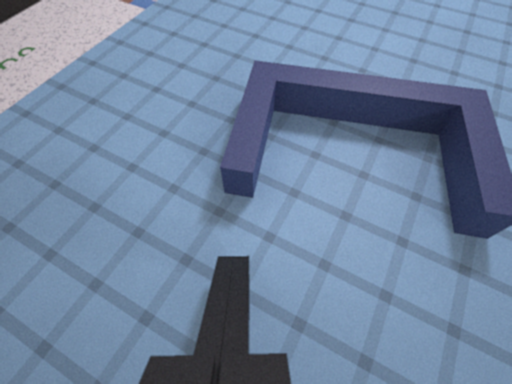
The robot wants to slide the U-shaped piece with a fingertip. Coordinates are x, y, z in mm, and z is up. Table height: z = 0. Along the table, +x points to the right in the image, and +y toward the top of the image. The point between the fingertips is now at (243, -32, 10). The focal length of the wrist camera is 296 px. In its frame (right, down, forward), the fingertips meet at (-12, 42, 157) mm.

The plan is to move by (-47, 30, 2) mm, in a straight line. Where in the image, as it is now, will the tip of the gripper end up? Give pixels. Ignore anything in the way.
(155, 216)

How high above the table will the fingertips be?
12 mm

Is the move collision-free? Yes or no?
Yes
